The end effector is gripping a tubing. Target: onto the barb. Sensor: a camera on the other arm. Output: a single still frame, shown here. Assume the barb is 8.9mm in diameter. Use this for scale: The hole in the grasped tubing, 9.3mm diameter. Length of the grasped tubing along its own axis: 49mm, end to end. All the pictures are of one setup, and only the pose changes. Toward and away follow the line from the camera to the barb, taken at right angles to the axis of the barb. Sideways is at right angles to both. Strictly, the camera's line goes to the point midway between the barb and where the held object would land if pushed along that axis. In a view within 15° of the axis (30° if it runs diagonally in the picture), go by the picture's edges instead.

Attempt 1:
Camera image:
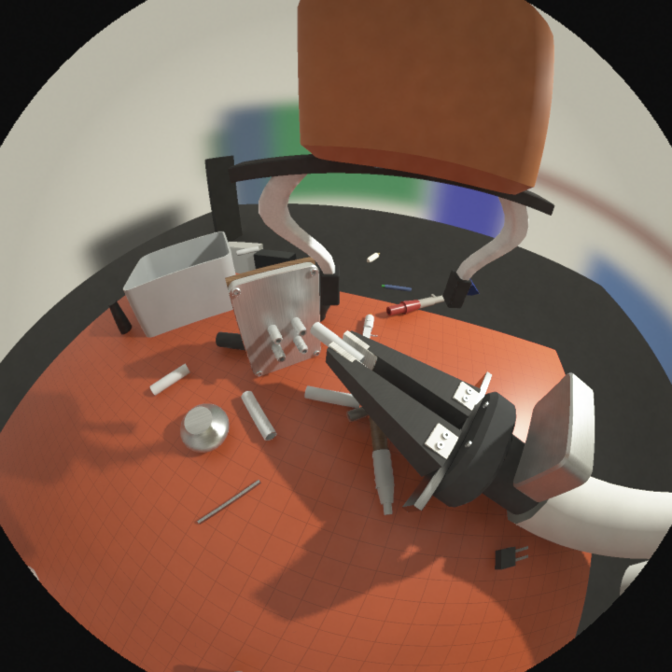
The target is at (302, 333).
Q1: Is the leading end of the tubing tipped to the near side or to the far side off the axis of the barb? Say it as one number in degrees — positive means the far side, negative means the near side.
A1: -14
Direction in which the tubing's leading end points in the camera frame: [-0.74, -0.54, 0.41]
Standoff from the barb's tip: 3.0 mm

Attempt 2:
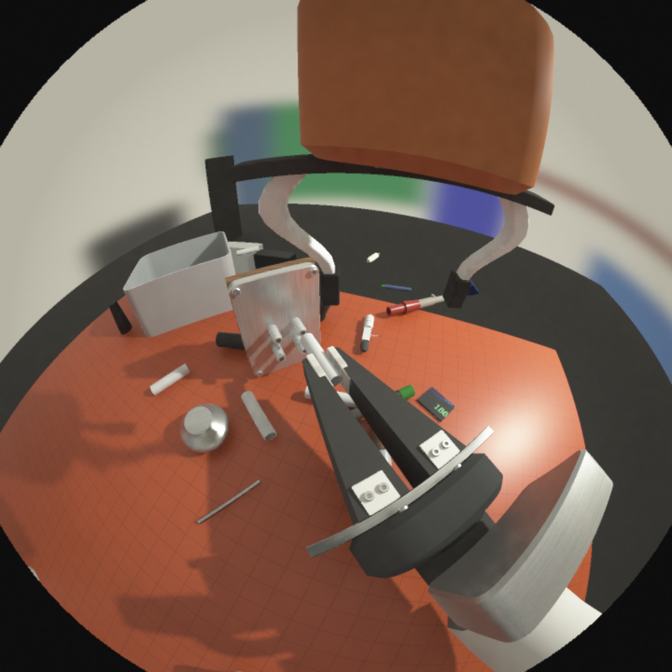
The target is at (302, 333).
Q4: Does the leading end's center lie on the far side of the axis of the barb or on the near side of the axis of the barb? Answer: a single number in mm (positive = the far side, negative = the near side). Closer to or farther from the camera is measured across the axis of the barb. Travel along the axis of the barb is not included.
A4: 0.0
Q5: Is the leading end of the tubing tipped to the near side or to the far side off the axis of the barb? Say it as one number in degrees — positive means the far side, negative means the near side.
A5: 0
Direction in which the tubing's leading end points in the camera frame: [-0.48, -0.59, 0.65]
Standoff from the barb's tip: 7.6 mm
